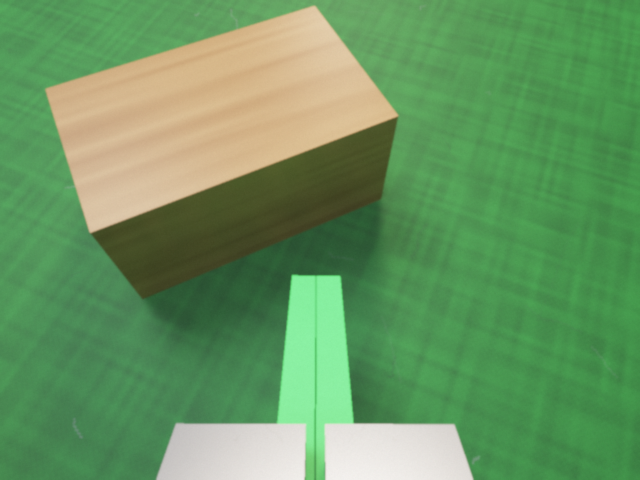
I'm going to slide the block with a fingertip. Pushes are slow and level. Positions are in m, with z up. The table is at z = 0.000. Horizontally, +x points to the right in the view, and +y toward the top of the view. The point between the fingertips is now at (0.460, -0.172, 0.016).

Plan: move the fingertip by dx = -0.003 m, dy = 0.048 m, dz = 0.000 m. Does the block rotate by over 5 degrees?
Yes.

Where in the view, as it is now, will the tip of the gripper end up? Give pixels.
(306, 143)

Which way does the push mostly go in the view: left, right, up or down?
up

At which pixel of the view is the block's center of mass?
(230, 149)
